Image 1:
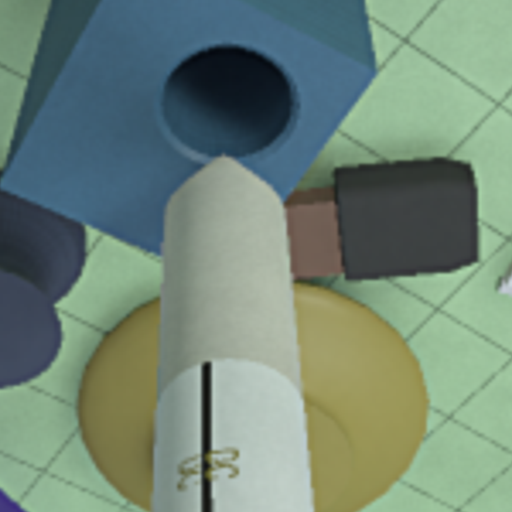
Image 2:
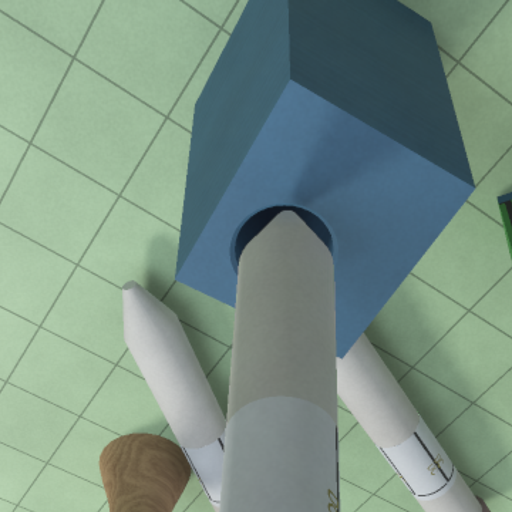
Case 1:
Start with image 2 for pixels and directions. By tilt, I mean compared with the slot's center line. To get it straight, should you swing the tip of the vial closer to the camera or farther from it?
farther
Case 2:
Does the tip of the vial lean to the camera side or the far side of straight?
It leans to the camera side, by 2.5°.
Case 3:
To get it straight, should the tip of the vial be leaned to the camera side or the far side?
Lean it 2.5° to the far side.
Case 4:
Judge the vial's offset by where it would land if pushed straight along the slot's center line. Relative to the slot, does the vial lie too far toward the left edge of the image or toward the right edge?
It lies too far toward the right edge.
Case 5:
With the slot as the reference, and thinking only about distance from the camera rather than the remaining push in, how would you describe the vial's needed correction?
Further from the camera
